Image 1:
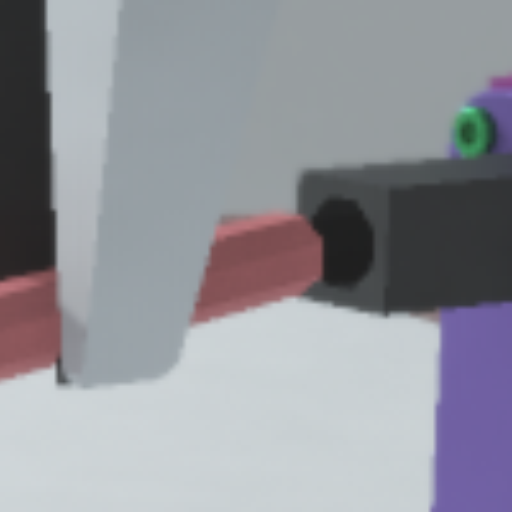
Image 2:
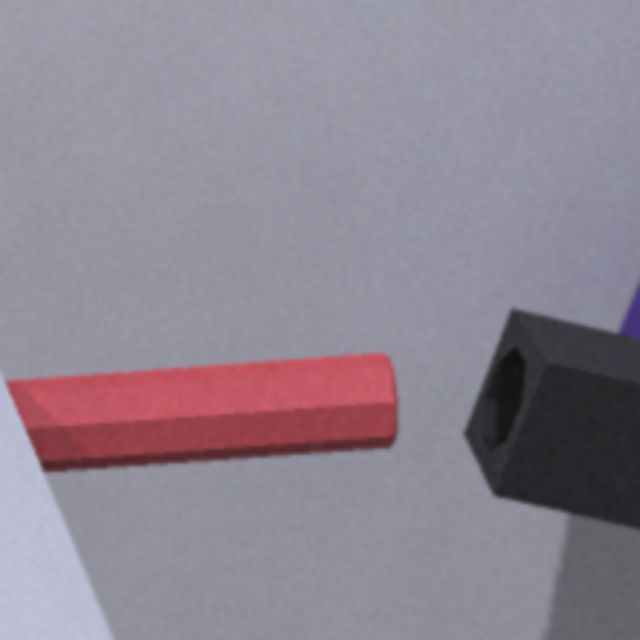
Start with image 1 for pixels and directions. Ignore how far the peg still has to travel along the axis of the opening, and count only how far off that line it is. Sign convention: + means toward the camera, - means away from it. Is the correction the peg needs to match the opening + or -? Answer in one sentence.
The correction is -.
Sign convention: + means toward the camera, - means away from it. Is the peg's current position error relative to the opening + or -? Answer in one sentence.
The error is +.
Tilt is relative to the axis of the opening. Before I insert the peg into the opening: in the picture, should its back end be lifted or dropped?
Lifted
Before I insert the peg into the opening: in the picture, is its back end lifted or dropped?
Dropped
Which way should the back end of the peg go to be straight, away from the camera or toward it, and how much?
Away from the camera, 18 degrees.
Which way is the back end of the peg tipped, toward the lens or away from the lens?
Toward the lens
